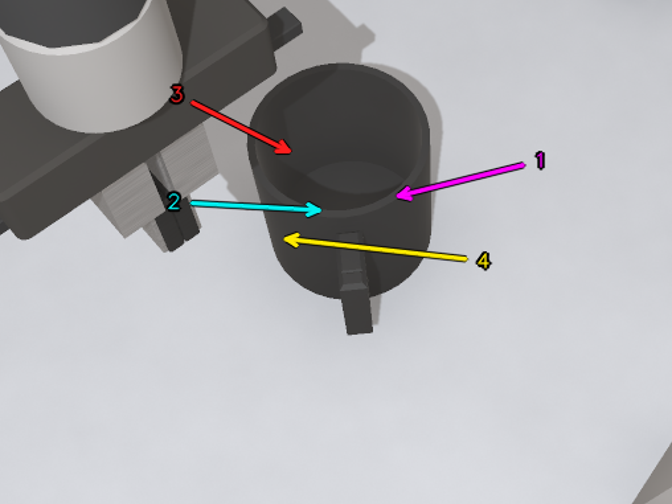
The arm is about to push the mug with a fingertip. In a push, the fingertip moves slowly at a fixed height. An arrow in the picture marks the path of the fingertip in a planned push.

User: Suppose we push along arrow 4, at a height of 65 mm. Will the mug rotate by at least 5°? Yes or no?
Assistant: Yes

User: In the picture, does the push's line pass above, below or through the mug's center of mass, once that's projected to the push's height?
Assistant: Below it

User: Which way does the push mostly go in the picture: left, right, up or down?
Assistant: left
